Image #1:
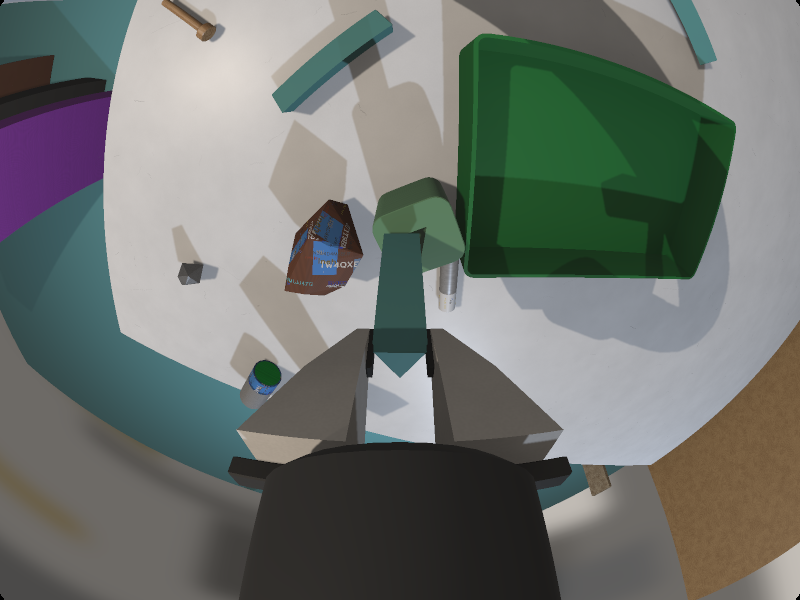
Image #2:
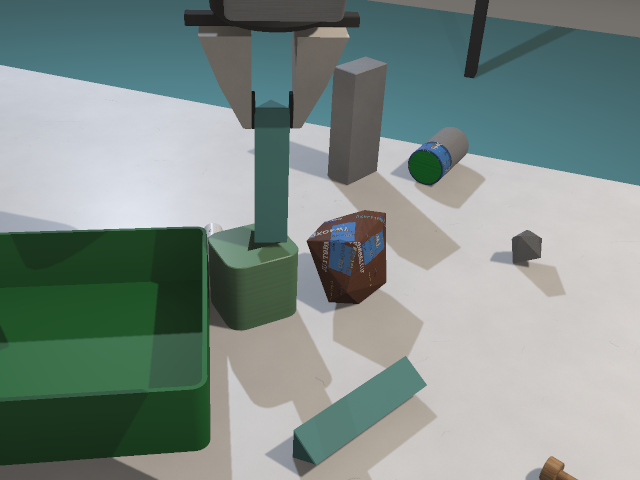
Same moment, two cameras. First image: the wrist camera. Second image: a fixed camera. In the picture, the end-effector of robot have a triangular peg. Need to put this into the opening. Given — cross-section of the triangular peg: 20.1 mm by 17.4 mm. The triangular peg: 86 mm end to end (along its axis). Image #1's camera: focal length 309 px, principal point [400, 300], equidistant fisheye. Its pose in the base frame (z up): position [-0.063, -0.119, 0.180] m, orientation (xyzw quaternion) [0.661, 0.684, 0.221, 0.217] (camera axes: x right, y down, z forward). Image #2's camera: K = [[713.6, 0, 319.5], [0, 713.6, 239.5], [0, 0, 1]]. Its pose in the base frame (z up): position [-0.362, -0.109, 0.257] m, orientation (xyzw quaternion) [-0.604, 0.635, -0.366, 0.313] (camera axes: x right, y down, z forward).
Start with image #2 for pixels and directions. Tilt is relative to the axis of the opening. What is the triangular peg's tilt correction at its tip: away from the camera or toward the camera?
The tip needs 5.3° away from the camera.
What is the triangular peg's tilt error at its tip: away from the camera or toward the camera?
The tip is off by 5.3° toward the camera.
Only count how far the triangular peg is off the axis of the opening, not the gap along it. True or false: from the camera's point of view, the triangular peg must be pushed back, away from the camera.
True
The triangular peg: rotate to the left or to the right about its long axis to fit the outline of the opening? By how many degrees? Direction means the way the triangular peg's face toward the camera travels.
right, 22.7°
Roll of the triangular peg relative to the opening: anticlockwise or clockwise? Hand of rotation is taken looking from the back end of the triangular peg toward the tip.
clockwise
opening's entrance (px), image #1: [411, 244]
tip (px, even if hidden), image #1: [401, 241]
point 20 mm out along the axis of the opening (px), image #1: [412, 260]
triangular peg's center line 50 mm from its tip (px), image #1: [400, 298]
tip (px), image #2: [270, 238]
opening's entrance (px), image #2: [260, 240]
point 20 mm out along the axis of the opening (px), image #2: [260, 213]
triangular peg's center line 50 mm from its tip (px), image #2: [271, 163]
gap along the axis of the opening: 3.5 mm
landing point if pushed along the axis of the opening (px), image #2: [270, 243]
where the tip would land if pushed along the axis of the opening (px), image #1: [401, 239]
